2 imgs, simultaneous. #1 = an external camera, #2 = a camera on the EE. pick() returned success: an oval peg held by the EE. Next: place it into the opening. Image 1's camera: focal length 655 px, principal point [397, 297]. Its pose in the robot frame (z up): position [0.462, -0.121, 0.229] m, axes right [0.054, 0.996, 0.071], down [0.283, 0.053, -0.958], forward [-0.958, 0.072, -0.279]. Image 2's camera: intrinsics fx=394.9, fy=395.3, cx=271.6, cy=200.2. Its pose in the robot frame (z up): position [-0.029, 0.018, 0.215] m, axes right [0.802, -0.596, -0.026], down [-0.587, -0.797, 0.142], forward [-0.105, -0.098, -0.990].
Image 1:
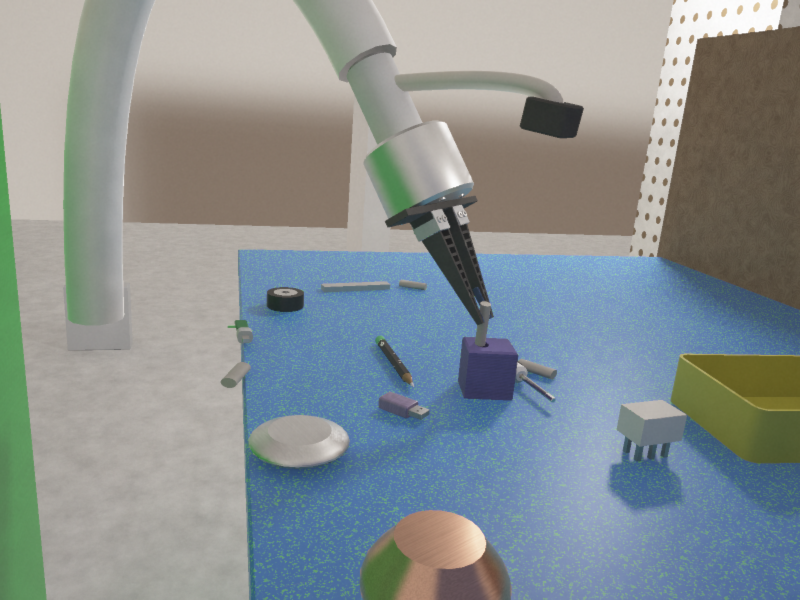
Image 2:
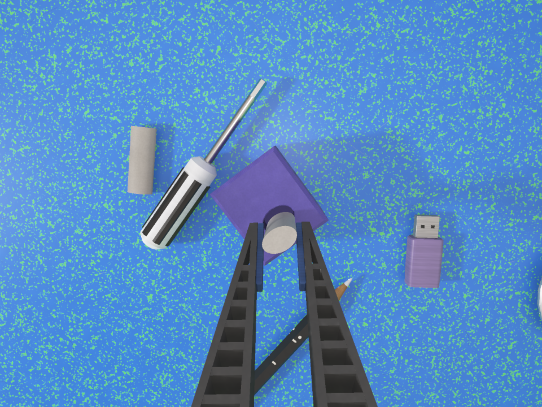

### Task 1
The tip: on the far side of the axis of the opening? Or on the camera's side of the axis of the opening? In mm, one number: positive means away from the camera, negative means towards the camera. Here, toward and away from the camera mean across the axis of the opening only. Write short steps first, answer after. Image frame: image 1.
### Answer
Tip at [479, 343], opening at [482, 344]
Gap along the axis ≈ 0.3 mm
Pushed straight in, it lands at [479, 343]
Its miss has a component of 0.1 px towards the camera
Scale that way ≈ 0.4 px/mm
Offset = 0.1 / 0.4 = 0.2 mm
Answer: -0.2
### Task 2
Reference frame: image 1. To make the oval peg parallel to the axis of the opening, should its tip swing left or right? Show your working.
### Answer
Tip at [479, 343]
30 mm back along its center line: [484, 309]
If it were straight, that would be at [483, 309]
The difference has a component of 1.2 px right
At about 1.22 px/mm, that's 1.2 / 1.22 = 1.0 mm
Its tail end leans asin(1.0 / 30) = 2° that way, so its tip points left
Answer: Right
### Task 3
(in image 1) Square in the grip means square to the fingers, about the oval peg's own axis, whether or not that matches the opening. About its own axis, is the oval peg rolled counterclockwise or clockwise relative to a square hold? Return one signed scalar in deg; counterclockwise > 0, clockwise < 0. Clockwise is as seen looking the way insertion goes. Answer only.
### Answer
28
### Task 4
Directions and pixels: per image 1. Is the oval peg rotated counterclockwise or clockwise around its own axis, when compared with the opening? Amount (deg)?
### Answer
Clockwise, 7 deg
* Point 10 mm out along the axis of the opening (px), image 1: [483, 332]
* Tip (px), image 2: [280, 223]
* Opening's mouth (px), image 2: [278, 219]
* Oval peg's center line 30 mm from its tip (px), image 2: [279, 236]
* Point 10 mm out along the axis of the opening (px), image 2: [278, 224]
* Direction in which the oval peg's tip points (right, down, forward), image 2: [0.04, -0.11, 0.99]
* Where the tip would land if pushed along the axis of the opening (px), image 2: [280, 223]
